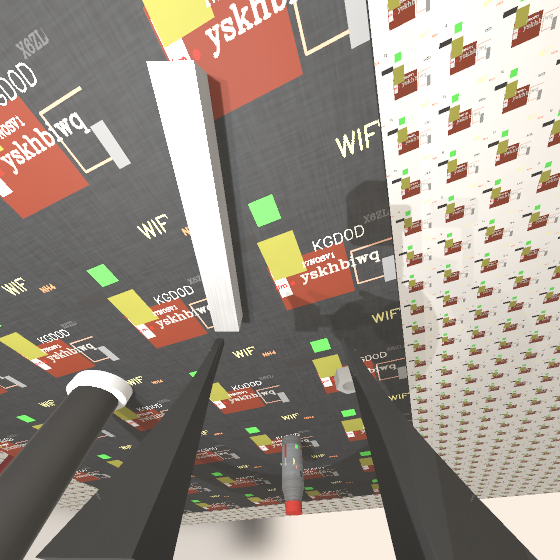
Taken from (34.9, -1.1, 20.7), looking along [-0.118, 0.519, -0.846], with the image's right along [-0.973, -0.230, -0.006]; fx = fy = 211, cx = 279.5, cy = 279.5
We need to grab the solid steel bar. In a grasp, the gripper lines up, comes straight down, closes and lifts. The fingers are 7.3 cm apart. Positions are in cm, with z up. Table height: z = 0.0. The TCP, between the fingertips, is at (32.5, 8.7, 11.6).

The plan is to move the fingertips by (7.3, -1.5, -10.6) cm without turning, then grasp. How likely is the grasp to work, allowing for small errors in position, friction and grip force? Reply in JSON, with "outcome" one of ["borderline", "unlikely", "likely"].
{"outcome": "likely"}
